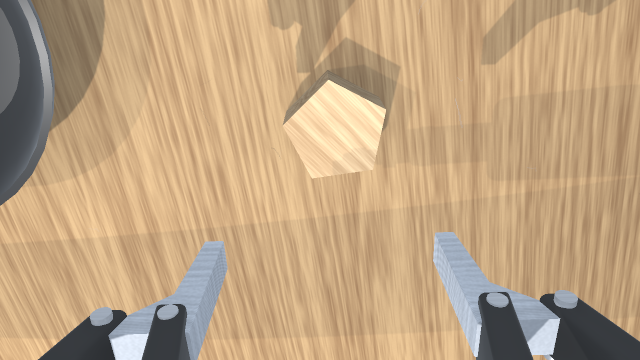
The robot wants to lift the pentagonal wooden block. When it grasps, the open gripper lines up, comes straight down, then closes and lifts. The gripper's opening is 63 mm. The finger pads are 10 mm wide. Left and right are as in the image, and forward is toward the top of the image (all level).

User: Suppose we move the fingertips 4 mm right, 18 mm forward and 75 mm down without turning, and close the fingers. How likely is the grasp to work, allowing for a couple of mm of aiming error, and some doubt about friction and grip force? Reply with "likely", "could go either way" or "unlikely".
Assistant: likely

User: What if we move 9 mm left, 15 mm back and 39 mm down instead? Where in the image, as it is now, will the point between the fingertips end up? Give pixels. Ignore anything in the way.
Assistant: (304, 232)

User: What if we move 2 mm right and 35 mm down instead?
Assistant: (332, 200)

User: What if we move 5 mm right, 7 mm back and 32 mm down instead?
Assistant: (339, 221)

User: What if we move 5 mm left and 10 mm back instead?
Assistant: (312, 278)

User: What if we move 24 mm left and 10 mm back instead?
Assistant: (253, 277)

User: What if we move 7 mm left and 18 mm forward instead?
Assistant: (305, 198)

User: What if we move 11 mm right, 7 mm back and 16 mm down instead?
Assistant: (359, 244)

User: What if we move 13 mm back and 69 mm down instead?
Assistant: (325, 195)
